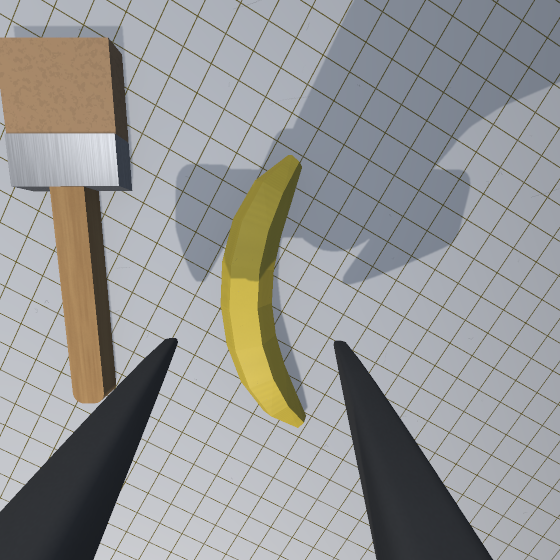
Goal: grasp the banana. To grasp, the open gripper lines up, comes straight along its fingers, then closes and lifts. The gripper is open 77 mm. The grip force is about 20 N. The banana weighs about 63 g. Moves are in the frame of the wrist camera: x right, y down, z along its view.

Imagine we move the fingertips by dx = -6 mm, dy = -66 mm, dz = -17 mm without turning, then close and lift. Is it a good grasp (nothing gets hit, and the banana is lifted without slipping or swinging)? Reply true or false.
false

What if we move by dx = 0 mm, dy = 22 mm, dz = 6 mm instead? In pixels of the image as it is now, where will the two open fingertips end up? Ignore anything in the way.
(181, 380) and (331, 382)

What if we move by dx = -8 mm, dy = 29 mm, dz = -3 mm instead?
(160, 402) and (319, 404)

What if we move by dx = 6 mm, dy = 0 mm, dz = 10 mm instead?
(195, 336) and (340, 338)

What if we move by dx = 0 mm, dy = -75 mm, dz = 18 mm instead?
(190, 200) and (327, 203)

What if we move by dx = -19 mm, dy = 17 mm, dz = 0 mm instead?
(138, 375) and (294, 377)

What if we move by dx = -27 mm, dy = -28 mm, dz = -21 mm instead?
(92, 285) and (278, 288)
